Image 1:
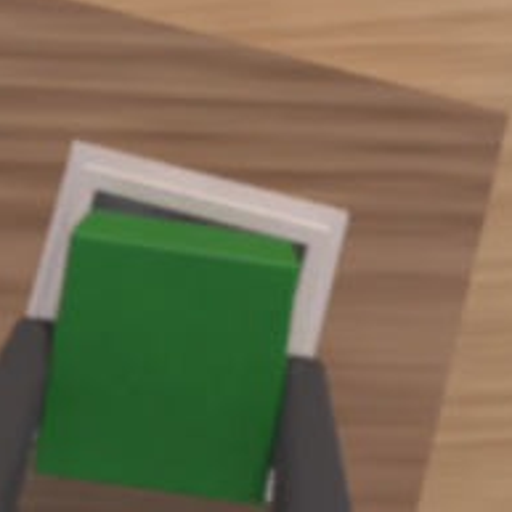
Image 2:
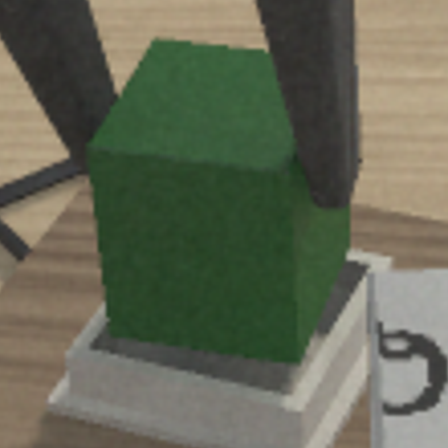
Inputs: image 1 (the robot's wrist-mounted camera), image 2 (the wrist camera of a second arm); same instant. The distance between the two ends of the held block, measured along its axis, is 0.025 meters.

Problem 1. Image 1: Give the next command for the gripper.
Twist the held block 6° clockwise, as seen from its tail end. Then slide it straight in.
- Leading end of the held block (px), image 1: [173, 325]
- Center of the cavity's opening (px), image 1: [173, 327]
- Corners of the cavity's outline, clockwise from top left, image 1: [94, 188], [308, 244], [252, 469], [34, 412]
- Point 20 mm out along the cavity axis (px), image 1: [168, 360]
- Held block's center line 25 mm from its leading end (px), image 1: [167, 367]
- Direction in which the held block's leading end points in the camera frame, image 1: [-0.04, 0.15, 0.99]
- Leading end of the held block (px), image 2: [232, 292]
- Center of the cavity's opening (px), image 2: [232, 305]
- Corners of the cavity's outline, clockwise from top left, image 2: [178, 223], [371, 264], [291, 396], [88, 348]
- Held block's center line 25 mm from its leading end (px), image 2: [218, 102]
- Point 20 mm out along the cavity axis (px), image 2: [220, 157]
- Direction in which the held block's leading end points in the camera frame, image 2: [0.07, 0.78, 0.62]
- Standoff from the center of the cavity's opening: 1.5 mm
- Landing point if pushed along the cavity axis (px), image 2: [233, 303]
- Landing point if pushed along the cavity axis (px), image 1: [174, 323]
